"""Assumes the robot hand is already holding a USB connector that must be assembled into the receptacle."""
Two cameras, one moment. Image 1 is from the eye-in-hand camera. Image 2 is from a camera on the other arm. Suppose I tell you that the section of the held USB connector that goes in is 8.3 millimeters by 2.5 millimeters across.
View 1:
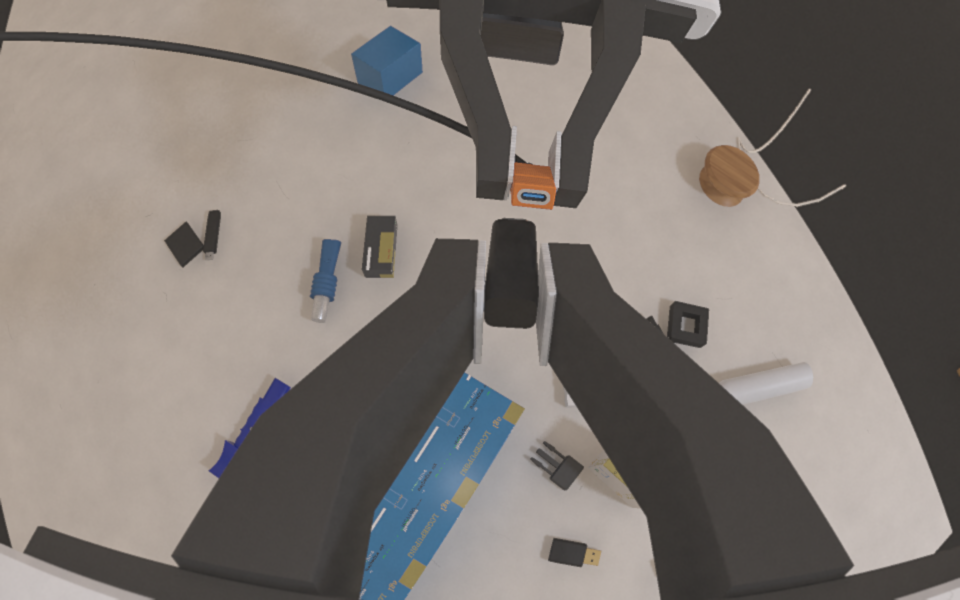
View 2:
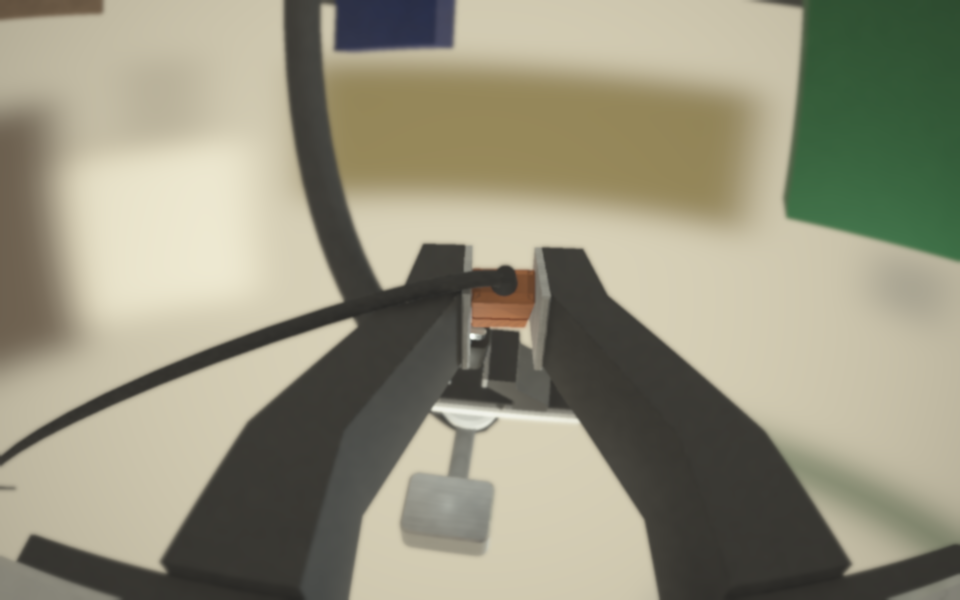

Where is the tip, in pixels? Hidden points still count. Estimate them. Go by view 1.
[514, 221]
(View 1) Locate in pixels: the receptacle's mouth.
[533, 196]
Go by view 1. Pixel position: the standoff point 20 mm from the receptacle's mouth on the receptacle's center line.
[537, 221]
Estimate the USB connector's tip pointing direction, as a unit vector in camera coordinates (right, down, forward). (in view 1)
[0.07, -0.53, 0.84]
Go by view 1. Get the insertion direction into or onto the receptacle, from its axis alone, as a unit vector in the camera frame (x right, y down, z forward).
[0.03, -0.54, 0.84]
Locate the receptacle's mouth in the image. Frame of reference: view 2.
[499, 312]
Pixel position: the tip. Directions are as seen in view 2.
[472, 329]
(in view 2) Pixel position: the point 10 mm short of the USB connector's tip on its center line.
[470, 337]
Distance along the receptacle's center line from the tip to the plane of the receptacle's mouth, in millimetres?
21 mm
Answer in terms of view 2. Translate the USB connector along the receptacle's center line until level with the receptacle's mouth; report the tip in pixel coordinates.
[472, 310]
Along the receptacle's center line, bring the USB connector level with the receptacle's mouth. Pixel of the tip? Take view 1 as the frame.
[512, 195]
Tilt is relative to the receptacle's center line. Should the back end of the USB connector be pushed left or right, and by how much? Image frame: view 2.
Right, 2°
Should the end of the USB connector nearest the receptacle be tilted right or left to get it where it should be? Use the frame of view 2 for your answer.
left
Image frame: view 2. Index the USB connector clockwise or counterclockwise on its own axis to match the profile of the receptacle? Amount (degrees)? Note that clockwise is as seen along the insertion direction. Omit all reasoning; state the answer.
4 deg clockwise
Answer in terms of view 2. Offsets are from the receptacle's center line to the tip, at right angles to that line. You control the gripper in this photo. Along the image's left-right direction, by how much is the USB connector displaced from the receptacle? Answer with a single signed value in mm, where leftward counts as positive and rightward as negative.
+7 mm
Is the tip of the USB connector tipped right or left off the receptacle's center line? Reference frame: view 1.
Right
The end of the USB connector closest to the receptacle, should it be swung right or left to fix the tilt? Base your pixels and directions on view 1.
It should be swung left.
